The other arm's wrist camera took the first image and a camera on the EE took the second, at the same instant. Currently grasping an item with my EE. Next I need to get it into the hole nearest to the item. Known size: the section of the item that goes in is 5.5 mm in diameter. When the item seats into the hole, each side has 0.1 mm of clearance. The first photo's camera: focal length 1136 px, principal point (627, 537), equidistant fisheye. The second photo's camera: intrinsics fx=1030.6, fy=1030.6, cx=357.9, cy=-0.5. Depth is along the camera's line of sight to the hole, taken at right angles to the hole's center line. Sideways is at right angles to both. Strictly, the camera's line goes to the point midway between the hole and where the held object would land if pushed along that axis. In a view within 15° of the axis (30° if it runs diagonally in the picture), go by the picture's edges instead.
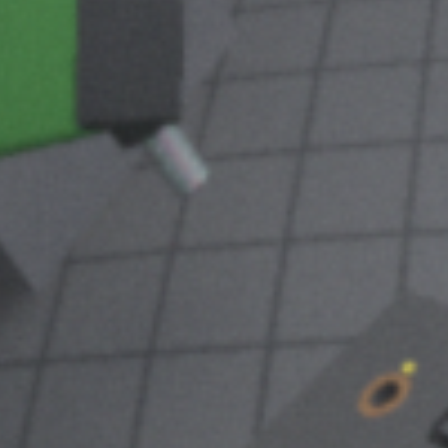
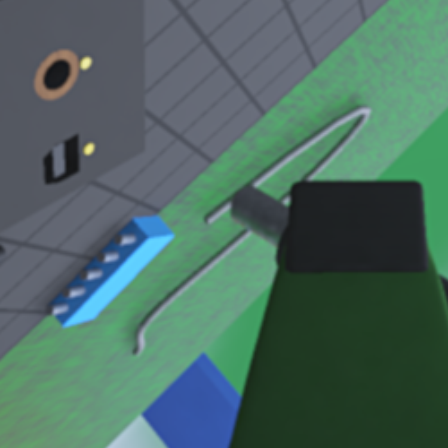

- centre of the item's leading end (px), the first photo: (194, 187)
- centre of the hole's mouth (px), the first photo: (384, 394)
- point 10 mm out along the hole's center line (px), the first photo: (353, 349)
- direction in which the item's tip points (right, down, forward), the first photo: [0.33, 0.59, 0.74]
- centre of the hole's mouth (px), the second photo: (57, 74)
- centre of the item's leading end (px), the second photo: (239, 200)
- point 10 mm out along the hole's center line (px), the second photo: (96, 98)
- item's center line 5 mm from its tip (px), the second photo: (266, 217)
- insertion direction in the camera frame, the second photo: [-0.79, -0.34, 0.51]
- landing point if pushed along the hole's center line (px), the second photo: (30, 74)
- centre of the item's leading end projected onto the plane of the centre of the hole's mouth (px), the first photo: (354, 412)

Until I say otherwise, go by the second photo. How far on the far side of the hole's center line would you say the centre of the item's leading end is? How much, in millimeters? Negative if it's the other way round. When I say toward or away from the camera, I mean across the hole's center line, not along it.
-5.1

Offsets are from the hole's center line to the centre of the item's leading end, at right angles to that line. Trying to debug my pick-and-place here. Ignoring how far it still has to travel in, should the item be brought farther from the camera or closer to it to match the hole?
Farther

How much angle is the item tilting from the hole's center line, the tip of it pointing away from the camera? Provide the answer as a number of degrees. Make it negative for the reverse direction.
0

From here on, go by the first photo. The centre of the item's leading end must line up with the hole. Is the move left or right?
right

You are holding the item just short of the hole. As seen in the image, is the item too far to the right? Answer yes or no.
No
